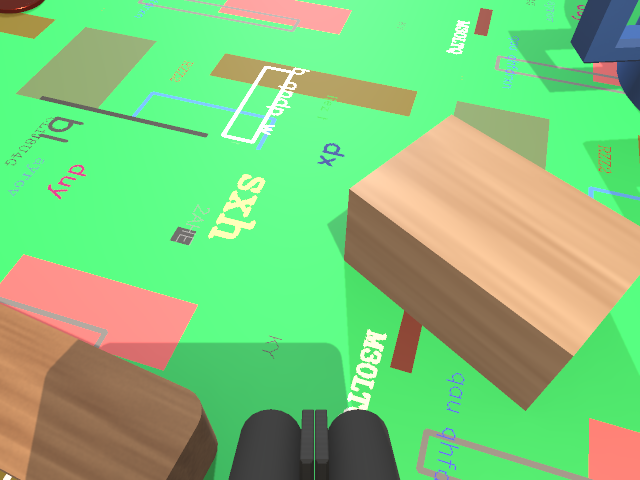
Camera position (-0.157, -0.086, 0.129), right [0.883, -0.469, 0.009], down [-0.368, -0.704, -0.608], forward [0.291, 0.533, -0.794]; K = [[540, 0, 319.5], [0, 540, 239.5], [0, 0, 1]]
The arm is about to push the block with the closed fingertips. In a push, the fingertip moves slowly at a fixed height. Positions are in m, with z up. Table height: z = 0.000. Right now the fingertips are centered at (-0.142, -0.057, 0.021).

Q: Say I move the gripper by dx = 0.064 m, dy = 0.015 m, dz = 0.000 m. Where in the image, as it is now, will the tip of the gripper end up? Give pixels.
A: (517, 262)

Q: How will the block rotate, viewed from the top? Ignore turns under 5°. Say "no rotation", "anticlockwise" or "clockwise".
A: anticlockwise

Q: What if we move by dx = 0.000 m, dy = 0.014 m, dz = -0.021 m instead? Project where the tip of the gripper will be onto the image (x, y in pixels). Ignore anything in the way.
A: (287, 418)

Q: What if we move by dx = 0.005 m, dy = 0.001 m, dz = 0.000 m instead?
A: (335, 425)

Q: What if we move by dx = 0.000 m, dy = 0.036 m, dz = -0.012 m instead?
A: (246, 329)

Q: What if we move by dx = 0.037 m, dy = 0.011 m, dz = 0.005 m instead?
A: (441, 311)

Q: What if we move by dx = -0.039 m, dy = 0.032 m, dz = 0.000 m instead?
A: (71, 392)
